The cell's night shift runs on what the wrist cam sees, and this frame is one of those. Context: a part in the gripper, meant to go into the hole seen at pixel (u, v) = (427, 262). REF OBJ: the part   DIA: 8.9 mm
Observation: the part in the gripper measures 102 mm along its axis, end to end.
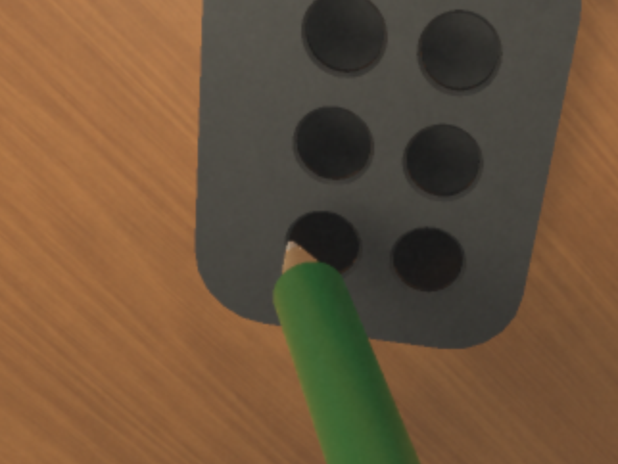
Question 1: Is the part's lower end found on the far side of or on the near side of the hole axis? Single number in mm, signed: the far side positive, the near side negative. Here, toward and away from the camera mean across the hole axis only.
-6.0

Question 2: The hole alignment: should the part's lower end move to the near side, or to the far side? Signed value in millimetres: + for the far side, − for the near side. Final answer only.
6.0

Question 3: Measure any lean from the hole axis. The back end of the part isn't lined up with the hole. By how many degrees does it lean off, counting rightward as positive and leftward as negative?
+16°

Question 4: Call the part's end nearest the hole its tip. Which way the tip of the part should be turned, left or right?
It should be turned to the right.
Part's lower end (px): (291, 244)
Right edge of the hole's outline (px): (461, 268)
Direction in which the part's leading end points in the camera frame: [-0.28, -0.62, 0.74]
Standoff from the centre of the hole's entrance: 14.0 mm
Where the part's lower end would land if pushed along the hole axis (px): (302, 199)
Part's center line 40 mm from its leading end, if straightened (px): (247, 414)
